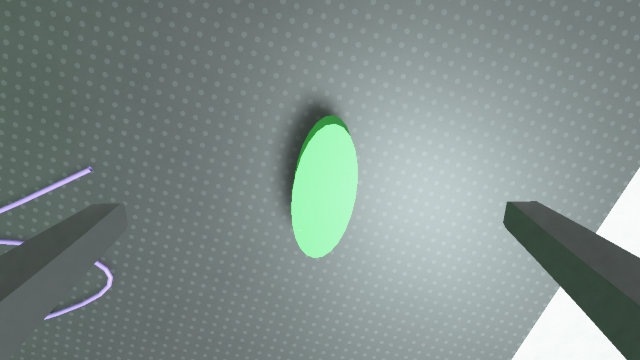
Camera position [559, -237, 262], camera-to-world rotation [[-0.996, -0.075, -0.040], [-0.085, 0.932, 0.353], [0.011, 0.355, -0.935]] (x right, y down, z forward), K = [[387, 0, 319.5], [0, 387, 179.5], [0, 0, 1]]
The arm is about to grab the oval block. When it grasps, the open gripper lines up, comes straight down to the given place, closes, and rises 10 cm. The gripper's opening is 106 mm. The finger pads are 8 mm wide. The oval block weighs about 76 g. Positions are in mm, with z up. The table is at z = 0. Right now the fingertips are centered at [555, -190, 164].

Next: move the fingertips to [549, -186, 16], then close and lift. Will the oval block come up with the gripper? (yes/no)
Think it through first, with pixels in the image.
Open fingertips: [241, 118] and [407, 118]
Their height above the table: 16 mm
Way in: clear.
The fingers overlap it by 11 mm from their tips.
They meet a corner or a slope.
That's too steep for friction to hold.
Answer: no
